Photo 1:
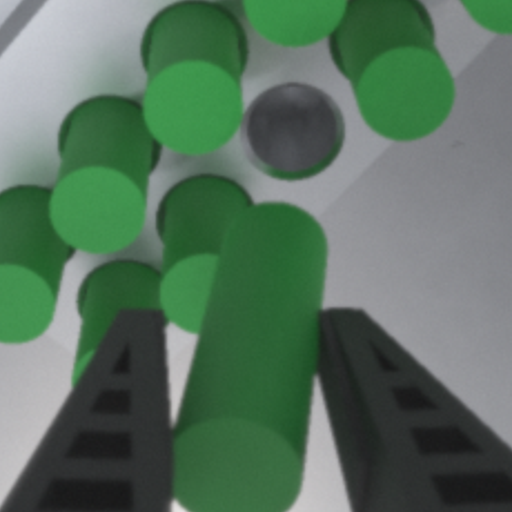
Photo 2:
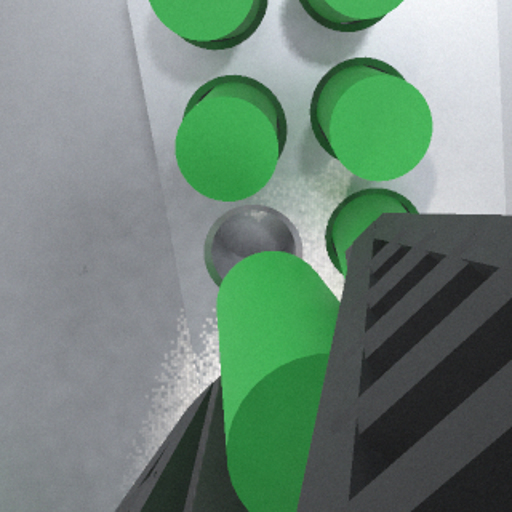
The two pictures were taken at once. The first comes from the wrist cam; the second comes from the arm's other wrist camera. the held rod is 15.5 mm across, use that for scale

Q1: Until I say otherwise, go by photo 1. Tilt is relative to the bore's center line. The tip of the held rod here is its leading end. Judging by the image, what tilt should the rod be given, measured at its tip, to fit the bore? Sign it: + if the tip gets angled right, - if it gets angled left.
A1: -7.5°
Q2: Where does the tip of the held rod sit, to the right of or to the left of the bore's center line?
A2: left
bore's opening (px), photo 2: x=253, y=253
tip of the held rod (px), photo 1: x=275, y=248
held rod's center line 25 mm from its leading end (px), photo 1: x=259, y=337
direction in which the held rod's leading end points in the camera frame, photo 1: [0.23, -0.38, 0.90]
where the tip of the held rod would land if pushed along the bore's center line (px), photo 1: x=262, y=132
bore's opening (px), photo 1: x=292, y=132
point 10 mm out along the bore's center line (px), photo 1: x=296, y=154
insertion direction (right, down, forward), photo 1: [0.10, -0.37, 0.92]
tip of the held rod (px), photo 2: x=272, y=306
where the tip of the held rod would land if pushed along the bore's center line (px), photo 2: x=272, y=232
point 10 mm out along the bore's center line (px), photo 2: x=252, y=267
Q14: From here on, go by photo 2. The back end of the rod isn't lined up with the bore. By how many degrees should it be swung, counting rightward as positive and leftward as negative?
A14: -4.6°
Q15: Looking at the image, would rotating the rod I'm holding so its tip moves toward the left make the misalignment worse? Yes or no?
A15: Yes
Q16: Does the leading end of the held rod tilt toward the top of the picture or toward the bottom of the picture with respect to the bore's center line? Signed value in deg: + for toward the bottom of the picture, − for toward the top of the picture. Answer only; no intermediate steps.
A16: 6.0
